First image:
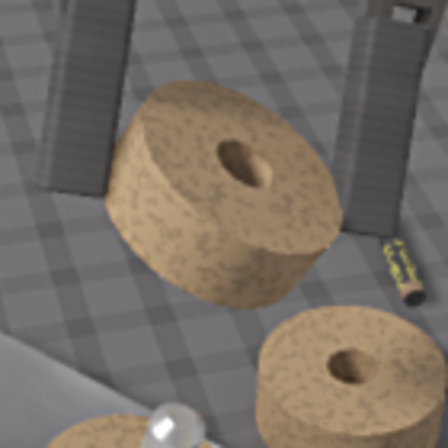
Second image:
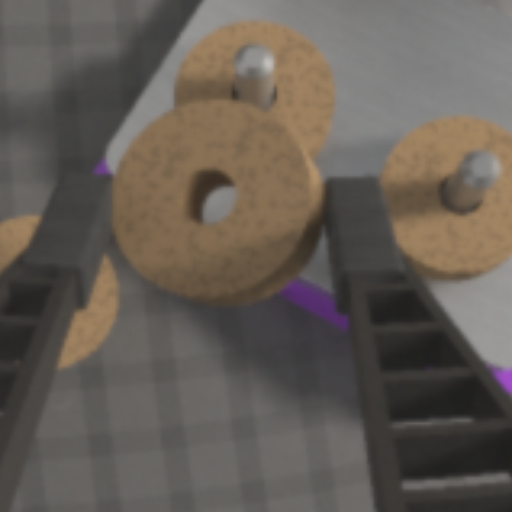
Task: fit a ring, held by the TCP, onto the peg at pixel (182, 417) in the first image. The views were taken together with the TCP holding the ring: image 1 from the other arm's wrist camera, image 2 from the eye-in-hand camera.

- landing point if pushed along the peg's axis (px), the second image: [230, 219]
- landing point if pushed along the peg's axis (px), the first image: [189, 252]
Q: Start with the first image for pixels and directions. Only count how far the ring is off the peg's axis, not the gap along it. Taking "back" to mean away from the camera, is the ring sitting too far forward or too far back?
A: too far back
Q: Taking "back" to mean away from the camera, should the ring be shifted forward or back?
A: forward
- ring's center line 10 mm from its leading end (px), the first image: [234, 177]
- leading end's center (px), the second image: [229, 211]
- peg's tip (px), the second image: [253, 57]
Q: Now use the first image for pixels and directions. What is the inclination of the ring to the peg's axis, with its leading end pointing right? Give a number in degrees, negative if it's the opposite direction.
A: -13
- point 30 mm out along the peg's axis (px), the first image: [244, 271]
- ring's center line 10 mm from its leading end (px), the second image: [213, 199]
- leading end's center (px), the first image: [201, 220]
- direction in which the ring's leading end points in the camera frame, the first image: [-0.52, 0.66, 0.55]
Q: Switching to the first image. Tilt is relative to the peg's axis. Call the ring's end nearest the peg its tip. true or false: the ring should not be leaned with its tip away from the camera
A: false
